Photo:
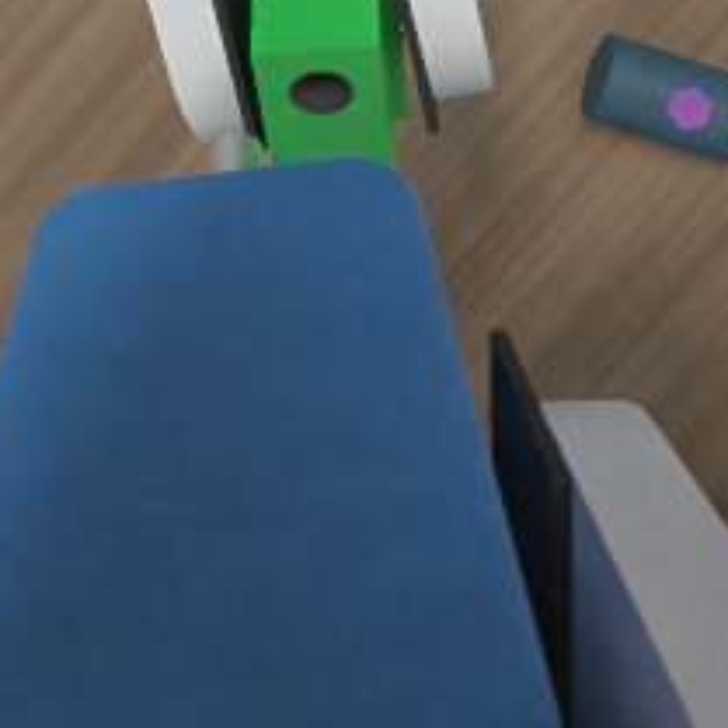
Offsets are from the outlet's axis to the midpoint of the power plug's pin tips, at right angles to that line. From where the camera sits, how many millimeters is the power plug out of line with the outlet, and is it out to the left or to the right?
6.0 mm, to the left
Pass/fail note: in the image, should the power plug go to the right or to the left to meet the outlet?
To the right
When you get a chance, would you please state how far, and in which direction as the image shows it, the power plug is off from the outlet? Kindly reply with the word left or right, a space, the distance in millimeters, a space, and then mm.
left 6.0 mm
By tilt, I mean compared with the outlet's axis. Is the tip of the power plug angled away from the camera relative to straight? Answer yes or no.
yes
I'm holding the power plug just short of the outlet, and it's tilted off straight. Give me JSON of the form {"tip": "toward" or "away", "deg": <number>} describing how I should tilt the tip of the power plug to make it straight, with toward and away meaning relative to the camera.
{"tip": "toward", "deg": 24}
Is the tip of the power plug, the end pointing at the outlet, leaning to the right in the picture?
No
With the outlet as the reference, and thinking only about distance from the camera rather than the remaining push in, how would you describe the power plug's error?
Further from the camera than the target
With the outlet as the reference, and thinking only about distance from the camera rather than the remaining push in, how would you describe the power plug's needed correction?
Closer to the camera
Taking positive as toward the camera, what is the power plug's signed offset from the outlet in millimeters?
-2.4 mm
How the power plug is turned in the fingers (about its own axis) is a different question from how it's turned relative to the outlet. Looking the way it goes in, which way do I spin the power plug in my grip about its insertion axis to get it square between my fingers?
Clockwise
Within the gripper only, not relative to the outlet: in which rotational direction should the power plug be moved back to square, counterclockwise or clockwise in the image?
Clockwise
